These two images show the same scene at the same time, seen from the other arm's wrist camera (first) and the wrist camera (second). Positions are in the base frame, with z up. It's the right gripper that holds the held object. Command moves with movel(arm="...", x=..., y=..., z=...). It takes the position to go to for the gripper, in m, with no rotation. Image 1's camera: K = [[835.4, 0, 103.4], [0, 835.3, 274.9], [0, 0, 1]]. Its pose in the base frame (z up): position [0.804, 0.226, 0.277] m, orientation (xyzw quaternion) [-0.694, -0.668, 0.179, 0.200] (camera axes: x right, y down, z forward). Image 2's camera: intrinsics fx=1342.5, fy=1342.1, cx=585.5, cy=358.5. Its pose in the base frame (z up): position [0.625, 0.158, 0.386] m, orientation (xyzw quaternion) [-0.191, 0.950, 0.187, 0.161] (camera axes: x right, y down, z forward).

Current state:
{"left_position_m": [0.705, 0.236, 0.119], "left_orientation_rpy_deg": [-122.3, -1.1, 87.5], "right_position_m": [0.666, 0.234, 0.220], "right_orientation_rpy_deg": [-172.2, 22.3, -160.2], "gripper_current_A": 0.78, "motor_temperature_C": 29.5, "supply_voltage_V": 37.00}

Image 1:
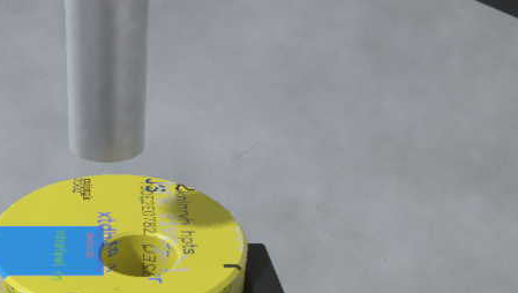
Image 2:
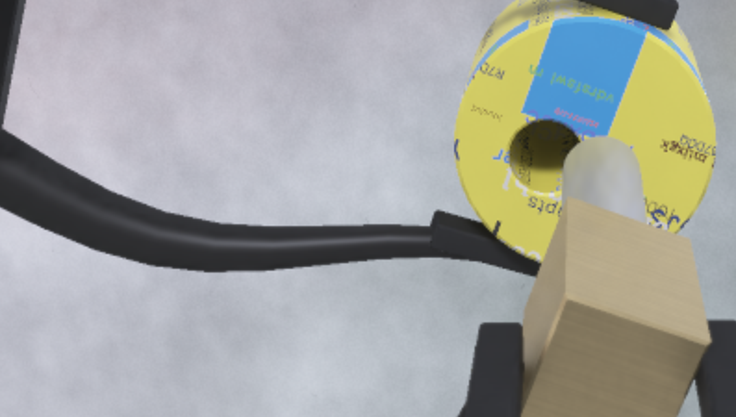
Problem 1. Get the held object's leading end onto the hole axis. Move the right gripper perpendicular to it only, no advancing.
movel(arm="right", x=0.675, y=0.240, z=0.224)

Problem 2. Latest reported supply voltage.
37.00 V

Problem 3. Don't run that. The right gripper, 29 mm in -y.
movel(arm="right", x=0.666, y=0.205, z=0.220)
